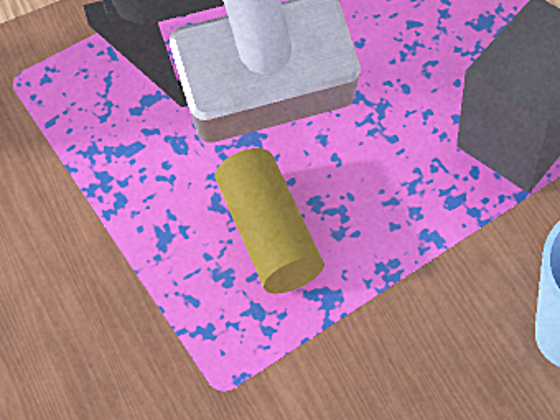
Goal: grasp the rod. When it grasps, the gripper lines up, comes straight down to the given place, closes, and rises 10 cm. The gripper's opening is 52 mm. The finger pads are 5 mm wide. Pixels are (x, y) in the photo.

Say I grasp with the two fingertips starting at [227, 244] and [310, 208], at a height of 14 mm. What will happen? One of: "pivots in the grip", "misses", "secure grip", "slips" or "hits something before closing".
secure grip
